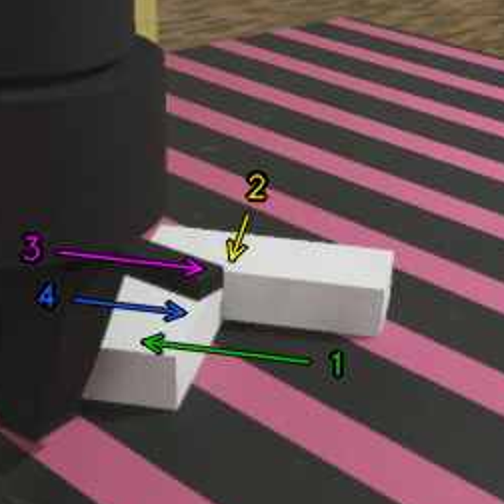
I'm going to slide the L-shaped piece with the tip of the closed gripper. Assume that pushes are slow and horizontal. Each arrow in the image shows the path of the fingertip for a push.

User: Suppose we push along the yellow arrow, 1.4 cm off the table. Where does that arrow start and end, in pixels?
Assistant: From [247, 214] to [231, 259]

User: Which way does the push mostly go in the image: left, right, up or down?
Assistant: down

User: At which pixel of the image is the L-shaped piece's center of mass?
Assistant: [224, 298]

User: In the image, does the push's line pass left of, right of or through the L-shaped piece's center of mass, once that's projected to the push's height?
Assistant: Through it

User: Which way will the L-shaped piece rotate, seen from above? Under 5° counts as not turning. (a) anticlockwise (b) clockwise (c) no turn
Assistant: c
